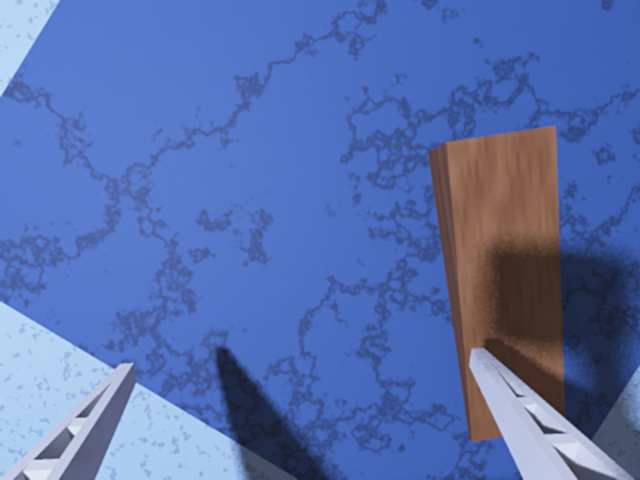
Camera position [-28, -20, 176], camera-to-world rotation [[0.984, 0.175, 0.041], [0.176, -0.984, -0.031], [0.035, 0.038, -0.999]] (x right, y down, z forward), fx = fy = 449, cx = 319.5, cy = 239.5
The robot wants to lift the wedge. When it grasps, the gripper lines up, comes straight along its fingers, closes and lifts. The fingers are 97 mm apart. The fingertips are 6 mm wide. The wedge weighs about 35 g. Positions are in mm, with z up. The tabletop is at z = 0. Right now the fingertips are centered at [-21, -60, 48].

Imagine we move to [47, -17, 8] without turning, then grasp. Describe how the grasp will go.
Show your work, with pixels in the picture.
Open fingertips: [373, 255] and [623, 246]
Their height above the table: 8 mm
Way in: clear.
The fingers overlap it by 9 mm from their tips.
Width at the pads: 39 mm
Once gripped, the pads press on it about 5° from head-on.
Weight: about 35 g
Center of mass: [499, 254]
The pads can hold that.
Answer: It's held firmly, and lifts cleanly.
